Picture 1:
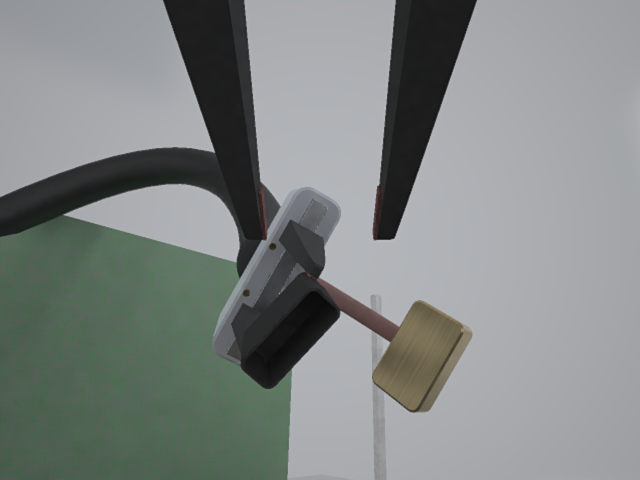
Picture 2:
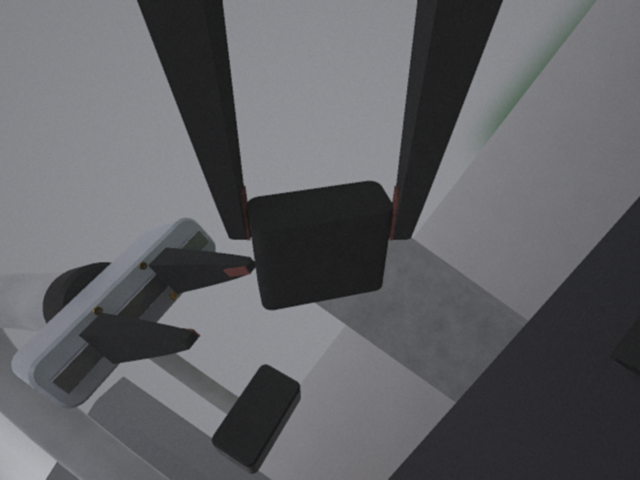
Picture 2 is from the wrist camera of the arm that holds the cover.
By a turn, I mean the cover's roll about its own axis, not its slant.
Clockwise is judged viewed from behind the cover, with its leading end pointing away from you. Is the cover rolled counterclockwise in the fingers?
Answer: yes
